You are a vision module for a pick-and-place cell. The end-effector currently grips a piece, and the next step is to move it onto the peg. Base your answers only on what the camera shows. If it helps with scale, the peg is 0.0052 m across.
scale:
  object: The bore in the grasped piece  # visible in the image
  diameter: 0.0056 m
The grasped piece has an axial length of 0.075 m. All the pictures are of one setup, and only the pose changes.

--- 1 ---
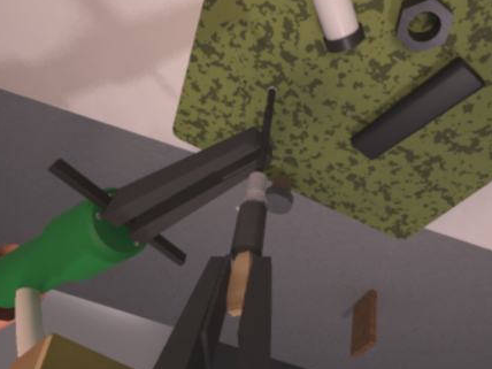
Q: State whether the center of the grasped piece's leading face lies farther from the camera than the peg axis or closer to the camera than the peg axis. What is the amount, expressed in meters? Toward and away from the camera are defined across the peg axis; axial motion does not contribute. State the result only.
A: 0.000 m
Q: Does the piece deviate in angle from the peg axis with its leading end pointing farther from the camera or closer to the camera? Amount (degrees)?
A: 0°

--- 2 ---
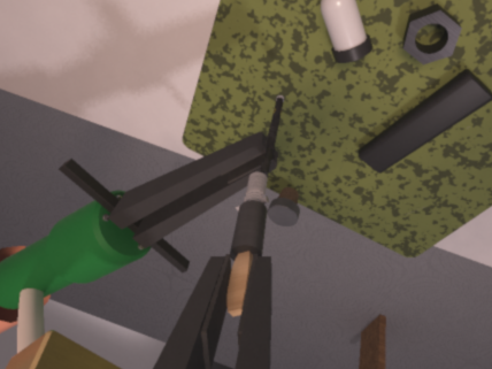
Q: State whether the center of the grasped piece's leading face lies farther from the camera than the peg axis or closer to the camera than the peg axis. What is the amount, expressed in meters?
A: Closer, 0.001 m
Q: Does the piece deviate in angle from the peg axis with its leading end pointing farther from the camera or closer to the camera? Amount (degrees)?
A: Closer, 3°

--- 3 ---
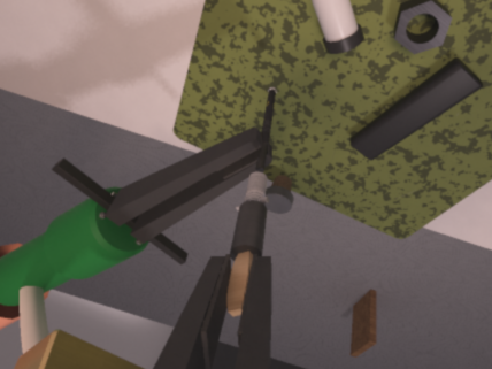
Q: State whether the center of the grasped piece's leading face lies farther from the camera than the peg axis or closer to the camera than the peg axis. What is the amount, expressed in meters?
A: Closer, 0.002 m
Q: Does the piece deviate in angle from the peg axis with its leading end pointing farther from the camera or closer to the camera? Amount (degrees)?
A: 0°
